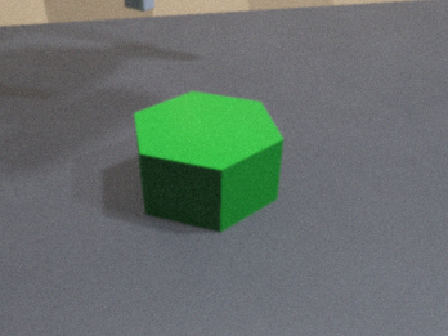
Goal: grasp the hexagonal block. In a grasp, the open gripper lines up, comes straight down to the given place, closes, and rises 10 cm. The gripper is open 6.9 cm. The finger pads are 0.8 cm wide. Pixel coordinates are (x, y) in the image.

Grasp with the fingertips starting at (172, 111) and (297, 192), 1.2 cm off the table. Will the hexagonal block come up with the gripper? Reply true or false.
true
